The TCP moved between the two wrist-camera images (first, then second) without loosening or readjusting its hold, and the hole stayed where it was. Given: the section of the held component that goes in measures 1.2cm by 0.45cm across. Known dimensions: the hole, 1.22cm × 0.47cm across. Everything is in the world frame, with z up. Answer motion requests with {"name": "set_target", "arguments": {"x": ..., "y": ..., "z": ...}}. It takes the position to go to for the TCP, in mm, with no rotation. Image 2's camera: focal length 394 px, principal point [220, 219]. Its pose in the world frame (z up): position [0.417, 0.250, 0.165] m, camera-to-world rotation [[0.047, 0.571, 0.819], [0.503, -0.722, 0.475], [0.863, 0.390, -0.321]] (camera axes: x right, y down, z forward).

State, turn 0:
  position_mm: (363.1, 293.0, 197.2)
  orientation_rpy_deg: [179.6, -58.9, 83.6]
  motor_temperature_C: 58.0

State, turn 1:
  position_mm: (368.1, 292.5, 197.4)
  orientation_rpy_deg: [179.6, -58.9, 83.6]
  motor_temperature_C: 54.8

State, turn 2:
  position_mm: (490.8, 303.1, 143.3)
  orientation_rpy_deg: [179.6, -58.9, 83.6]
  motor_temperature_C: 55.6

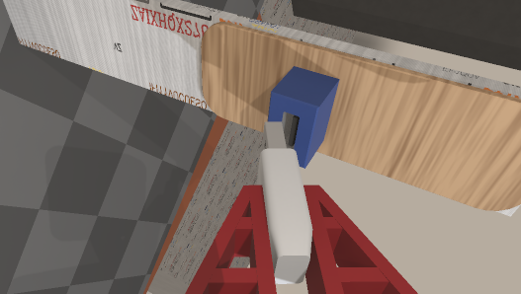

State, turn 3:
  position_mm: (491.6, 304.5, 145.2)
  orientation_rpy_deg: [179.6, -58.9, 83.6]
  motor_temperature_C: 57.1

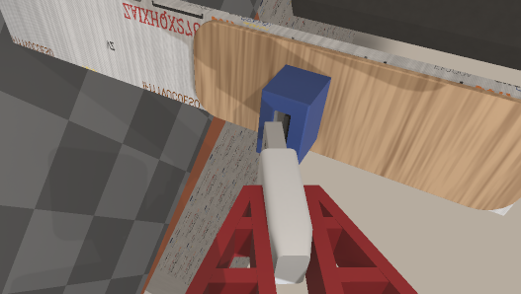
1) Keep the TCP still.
{"name": "set_target", "arguments": {"x": 491.6, "y": 304.5, "z": 145.2}}
